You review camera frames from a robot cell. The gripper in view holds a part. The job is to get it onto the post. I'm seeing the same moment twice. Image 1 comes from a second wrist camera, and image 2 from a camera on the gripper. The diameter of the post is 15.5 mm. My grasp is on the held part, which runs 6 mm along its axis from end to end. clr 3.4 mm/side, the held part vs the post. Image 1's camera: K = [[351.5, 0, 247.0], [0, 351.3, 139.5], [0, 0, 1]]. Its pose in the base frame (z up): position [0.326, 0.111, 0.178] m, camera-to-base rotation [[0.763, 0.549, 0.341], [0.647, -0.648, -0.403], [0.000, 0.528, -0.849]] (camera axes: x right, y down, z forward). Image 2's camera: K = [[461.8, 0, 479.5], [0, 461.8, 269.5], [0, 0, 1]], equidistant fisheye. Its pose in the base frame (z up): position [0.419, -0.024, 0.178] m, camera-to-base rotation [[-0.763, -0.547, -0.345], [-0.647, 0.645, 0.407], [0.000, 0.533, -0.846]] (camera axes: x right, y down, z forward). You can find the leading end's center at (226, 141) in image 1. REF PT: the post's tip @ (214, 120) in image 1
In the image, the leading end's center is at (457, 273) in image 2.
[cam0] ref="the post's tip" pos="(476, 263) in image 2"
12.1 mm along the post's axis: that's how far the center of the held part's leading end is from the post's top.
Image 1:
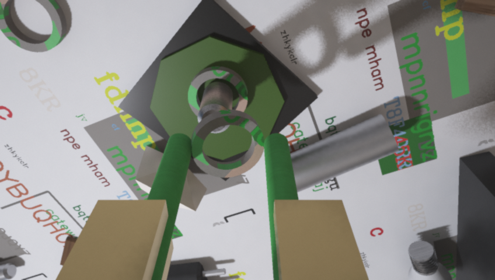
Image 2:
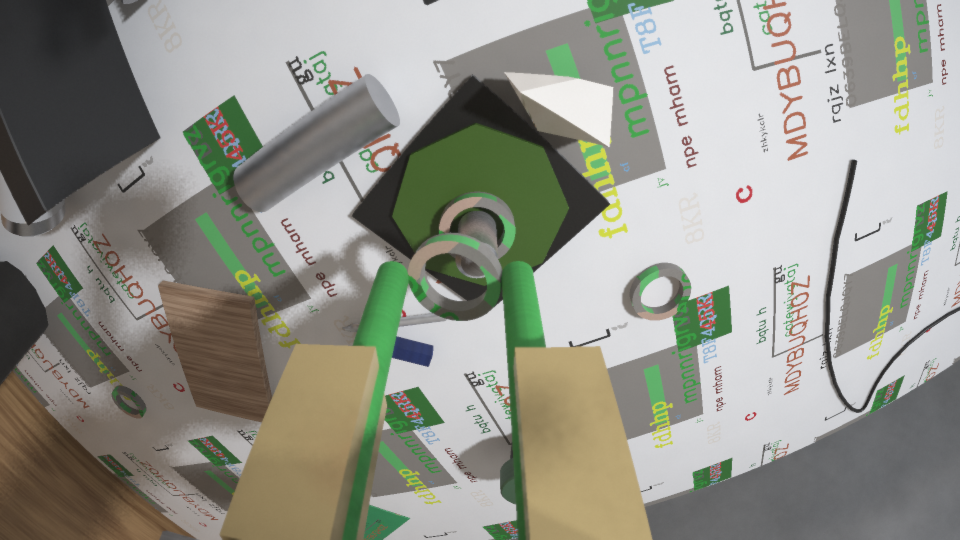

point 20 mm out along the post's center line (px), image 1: (210, 144)
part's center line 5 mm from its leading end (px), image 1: (228, 147)
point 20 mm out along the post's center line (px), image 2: (476, 295)
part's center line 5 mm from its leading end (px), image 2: (453, 281)
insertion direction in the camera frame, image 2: [0.00, -0.53, 0.85]
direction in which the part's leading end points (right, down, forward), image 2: [0.19, -0.53, 0.83]
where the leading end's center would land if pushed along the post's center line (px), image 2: (458, 255)
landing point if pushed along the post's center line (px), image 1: (228, 127)

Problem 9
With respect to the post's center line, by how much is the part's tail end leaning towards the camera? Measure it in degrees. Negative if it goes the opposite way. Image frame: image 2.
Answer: -1

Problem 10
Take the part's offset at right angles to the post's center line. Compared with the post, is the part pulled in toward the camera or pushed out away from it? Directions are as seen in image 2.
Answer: Pulled in

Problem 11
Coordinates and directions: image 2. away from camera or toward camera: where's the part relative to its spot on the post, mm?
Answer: toward camera, 3 mm

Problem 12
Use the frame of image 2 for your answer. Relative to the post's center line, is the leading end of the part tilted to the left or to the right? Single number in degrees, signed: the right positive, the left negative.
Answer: 11

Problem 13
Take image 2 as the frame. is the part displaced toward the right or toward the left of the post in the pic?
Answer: toward the left

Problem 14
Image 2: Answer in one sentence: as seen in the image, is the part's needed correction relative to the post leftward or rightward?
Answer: Its needed correction is rightward.

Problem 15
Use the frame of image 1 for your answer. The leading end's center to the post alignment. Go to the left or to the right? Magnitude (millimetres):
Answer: 7 mm left
